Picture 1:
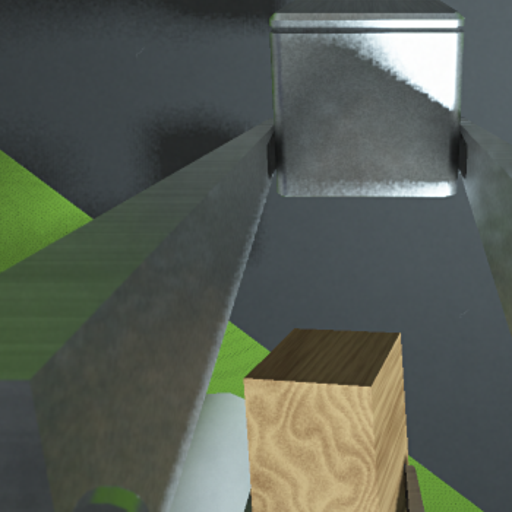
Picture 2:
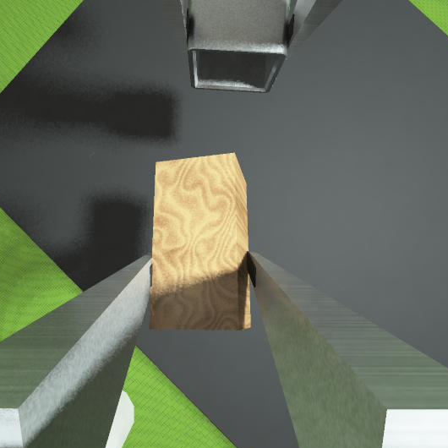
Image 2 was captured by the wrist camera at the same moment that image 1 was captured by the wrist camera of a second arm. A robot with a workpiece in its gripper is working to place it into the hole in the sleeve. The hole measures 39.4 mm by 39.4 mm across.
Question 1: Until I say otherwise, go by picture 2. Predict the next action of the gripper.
Swing the workpiece's back end 4° left and 15° away from the camera, pivoting on its tip. Roll it 15° clockwise, as seen from its back end. Shift the workpiece 11.7 mm right and 12.1 mm away from the camera. Then guide it straight in.
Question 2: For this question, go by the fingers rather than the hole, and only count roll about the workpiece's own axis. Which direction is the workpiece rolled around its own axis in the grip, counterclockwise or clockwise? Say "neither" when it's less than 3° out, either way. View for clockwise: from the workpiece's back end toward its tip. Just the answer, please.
counterclockwise
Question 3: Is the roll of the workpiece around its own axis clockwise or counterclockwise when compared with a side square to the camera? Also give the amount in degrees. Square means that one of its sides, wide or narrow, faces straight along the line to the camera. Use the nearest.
15° counterclockwise
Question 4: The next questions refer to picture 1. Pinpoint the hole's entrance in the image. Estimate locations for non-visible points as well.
[367, 165]
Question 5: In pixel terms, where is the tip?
[327, 353]
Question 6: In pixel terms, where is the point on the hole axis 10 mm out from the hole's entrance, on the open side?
[367, 196]
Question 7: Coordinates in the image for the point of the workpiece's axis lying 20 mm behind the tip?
[331, 419]
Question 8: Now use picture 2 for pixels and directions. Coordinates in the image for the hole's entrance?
[233, 73]
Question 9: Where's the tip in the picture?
[204, 173]
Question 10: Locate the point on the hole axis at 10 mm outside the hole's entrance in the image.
[232, 92]
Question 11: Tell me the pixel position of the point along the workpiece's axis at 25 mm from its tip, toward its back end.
[204, 221]
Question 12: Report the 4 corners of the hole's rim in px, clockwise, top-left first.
[195, 52], [278, 57], [263, 90], [197, 86]
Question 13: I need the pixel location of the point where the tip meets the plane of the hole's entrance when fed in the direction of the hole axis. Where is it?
[211, 61]
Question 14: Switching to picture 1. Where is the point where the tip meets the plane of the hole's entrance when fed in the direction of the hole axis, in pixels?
[323, 180]
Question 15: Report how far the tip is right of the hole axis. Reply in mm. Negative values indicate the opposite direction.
-12.4
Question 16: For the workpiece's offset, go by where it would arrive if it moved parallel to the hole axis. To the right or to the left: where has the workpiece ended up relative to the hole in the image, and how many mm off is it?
To the left, 12.4 mm
